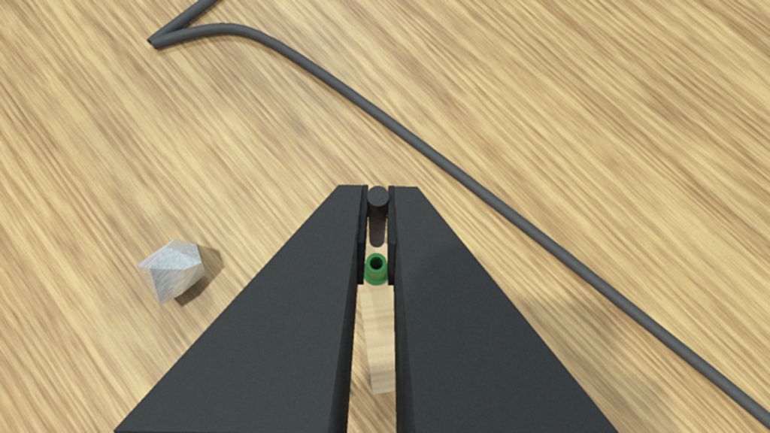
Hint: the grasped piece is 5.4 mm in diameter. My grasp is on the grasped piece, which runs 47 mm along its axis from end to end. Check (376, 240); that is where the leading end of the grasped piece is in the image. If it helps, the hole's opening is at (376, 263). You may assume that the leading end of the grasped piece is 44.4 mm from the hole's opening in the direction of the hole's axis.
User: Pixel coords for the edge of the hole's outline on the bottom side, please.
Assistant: (376, 269)
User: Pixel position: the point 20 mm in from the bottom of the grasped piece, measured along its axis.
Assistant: (377, 224)
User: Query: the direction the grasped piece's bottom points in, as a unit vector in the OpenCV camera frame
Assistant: [-0.02, 0.29, 0.96]
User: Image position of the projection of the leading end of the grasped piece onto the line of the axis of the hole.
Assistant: (376, 240)
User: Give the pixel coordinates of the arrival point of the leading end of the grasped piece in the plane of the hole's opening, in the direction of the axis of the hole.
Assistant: (376, 262)
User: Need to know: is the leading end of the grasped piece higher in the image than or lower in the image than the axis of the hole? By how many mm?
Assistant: 0.1 mm higher
